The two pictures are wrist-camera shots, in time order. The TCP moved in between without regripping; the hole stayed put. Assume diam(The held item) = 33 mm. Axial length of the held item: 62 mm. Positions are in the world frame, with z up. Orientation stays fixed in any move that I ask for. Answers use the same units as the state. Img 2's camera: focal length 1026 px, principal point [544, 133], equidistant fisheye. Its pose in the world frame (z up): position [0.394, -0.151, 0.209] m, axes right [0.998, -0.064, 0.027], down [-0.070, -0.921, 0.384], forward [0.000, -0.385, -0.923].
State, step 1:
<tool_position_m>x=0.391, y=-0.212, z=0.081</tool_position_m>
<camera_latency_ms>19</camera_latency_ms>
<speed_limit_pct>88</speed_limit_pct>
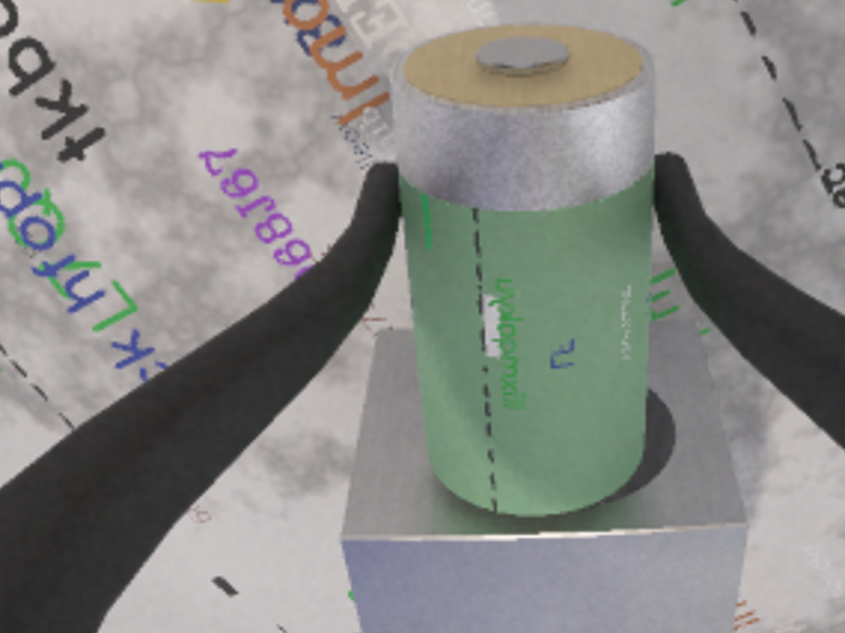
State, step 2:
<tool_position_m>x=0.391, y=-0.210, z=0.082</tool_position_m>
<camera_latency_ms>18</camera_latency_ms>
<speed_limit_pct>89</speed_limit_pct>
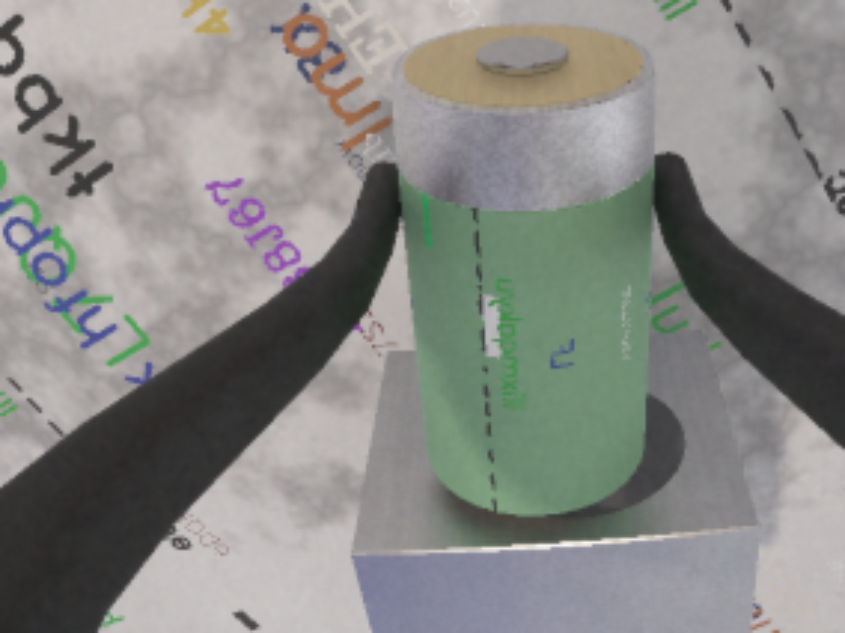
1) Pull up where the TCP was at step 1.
x=0.391, y=-0.212, z=0.081
